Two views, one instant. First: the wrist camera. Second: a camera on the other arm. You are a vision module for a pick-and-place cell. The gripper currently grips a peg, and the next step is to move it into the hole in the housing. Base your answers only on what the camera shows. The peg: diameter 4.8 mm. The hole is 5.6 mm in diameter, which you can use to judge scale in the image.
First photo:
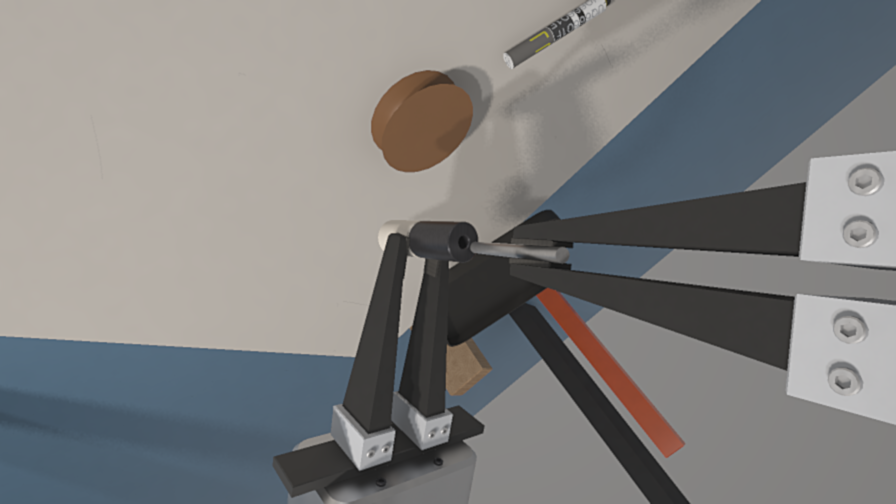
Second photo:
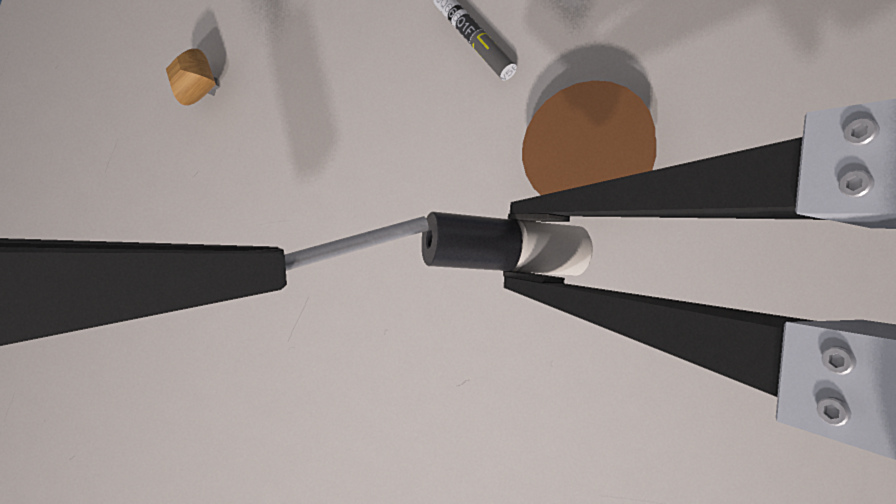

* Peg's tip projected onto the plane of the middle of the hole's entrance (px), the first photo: (472, 247)
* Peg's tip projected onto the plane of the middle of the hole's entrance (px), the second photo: (432, 223)
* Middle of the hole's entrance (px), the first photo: (464, 242)
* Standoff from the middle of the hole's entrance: 2.1 mm
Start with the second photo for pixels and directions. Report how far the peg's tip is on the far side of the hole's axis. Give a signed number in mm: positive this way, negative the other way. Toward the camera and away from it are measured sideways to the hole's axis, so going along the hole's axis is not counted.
-2.0
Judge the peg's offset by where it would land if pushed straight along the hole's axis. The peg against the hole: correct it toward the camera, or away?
away
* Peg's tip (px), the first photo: (475, 247)
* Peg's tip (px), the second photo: (425, 223)
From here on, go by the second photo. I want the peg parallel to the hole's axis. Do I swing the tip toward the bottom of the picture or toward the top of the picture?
Down
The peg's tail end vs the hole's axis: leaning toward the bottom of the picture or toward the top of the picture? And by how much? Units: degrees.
20 degrees down
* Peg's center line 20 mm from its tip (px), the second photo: (363, 240)
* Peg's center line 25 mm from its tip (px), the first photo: (500, 249)
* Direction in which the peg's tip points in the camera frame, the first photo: [-0.32, -0.04, 0.94]
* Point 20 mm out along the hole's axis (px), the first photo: (497, 244)
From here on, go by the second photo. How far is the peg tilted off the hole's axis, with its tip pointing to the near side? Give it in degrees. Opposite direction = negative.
1
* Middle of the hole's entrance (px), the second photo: (429, 238)
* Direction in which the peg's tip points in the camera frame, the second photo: [0.92, -0.28, 0.29]
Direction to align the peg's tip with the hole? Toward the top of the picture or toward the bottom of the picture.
Down
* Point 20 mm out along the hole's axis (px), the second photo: (366, 233)
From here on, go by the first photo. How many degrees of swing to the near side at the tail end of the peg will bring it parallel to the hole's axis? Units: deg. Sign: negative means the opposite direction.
-20
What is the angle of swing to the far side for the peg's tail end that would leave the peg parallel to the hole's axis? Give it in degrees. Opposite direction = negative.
20
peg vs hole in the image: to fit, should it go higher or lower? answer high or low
high
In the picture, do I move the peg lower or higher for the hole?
Move it higher in the picture.
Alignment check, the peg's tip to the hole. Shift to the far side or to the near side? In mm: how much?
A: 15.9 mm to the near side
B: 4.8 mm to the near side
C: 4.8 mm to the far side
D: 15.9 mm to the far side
B
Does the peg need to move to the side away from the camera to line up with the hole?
No
